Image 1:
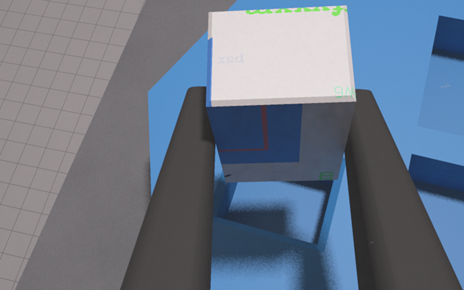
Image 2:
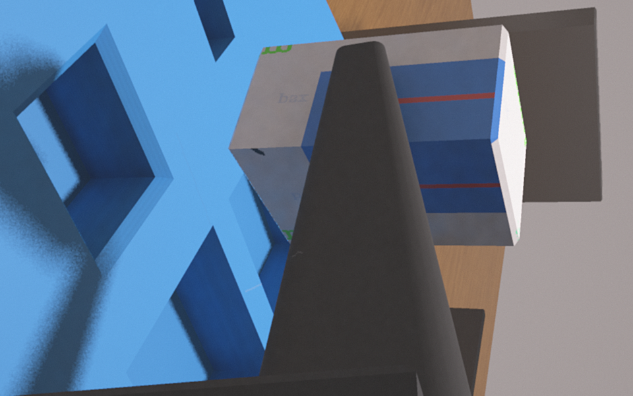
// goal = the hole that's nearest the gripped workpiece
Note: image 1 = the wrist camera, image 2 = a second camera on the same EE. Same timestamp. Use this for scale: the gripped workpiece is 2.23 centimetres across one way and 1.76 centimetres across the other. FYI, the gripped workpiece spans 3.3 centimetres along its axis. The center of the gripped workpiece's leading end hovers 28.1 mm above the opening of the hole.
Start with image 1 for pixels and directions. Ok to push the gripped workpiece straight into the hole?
No. Twist the gripped workpiece 17° clockwise, as seen from its back end. Then push it straight in.
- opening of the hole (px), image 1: (277, 188)
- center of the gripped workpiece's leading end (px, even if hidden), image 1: (280, 142)
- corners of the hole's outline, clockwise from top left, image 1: (240, 139), (337, 163), (317, 242), (215, 214)
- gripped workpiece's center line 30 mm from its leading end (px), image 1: (278, 63)
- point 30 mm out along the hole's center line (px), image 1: (275, 137)
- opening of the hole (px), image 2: (105, 150)
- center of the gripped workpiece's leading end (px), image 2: (272, 149)
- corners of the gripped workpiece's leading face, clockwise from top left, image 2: (259, 54), (308, 149), (285, 237), (228, 148)
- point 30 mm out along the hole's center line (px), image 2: (283, 142)
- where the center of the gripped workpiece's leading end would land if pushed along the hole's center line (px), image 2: (108, 155)
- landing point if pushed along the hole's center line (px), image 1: (280, 189)
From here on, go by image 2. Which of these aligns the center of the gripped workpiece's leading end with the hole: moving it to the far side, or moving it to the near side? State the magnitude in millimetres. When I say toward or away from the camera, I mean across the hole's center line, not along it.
near side, 1 mm
